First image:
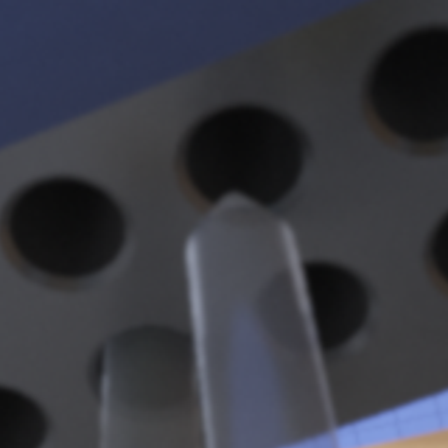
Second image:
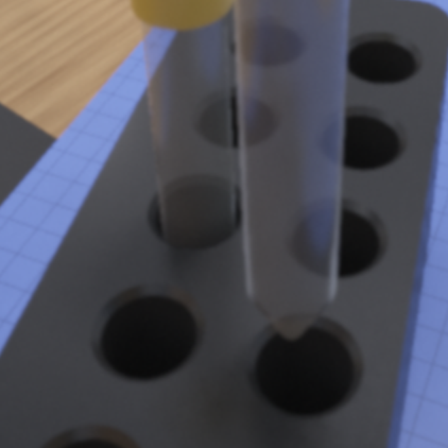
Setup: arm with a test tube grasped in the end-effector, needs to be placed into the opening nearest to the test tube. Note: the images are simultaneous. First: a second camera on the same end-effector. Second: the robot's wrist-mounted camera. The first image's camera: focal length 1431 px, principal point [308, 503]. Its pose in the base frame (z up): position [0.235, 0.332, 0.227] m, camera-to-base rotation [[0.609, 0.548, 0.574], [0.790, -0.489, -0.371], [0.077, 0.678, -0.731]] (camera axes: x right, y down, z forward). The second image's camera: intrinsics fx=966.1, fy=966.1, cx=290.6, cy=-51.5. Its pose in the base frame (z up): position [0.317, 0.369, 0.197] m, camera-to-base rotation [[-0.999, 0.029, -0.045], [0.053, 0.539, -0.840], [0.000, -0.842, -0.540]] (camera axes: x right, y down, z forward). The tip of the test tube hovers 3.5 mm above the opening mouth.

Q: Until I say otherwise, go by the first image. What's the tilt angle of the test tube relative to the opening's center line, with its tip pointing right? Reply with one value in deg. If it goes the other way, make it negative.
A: -2.5
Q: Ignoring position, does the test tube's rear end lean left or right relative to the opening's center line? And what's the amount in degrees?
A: 2.5 degrees right
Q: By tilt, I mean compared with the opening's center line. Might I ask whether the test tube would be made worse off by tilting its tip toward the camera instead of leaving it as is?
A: No
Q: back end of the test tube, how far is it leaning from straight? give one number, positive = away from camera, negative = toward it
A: -1.6°
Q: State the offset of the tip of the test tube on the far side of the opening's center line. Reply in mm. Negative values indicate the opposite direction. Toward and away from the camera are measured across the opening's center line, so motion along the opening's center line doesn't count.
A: 3.5
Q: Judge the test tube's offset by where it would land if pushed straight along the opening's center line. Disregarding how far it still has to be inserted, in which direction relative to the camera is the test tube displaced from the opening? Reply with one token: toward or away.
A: away
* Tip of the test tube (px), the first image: [233, 205]
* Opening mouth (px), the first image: [245, 165]
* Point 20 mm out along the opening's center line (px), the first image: [252, 253]
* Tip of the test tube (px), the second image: [291, 329]
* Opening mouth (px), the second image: [304, 363]
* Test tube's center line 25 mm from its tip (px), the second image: [291, 222]
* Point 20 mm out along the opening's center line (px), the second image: [305, 275]
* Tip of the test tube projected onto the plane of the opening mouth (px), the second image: [291, 343]
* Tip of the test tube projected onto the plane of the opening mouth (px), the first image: [232, 190]
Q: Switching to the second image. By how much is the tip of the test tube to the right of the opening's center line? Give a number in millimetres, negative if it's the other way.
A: -2.0
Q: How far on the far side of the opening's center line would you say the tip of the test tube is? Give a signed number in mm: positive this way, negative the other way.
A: 3.4
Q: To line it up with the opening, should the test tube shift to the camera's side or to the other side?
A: the camera's side
